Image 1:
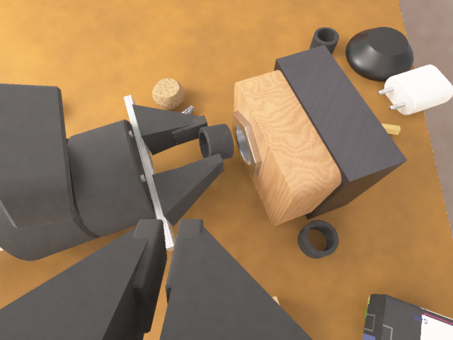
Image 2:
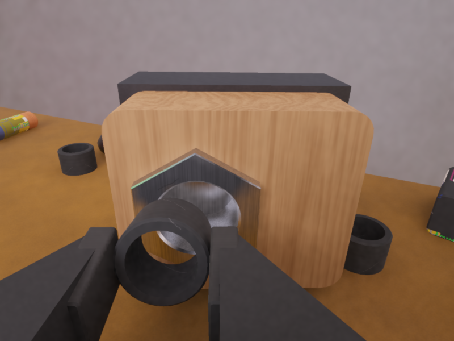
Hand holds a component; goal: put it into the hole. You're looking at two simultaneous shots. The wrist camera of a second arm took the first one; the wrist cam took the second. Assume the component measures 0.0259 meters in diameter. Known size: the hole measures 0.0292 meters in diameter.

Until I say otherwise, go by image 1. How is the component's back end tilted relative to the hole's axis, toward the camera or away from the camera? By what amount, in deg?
11° toward
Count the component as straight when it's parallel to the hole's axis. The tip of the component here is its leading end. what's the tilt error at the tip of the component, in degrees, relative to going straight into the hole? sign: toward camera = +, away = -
-11°
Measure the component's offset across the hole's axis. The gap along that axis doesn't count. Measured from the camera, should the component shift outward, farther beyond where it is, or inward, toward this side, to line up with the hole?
Inward
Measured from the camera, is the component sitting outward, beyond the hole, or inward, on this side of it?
Outward
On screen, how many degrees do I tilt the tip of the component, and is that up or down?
6°, up
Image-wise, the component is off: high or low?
High
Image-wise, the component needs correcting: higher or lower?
Lower
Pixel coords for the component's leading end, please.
(226, 141)
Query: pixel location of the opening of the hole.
(242, 145)
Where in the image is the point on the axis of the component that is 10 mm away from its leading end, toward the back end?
(213, 143)
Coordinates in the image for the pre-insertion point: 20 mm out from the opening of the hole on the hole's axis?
(216, 154)
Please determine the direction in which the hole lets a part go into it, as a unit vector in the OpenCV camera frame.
[0.94, -0.32, 0.13]
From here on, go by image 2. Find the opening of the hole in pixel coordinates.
(197, 220)
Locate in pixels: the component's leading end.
(171, 236)
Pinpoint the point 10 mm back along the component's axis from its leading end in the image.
(166, 251)
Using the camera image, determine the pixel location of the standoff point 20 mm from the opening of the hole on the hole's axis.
(192, 259)
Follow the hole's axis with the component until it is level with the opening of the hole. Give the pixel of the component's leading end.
(175, 219)
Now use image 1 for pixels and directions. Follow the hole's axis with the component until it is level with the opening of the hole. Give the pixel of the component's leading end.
(238, 137)
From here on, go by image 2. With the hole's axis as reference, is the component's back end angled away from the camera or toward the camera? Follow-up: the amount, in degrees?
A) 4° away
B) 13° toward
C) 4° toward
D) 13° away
B
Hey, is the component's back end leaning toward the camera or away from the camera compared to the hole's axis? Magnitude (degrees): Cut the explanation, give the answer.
13° toward
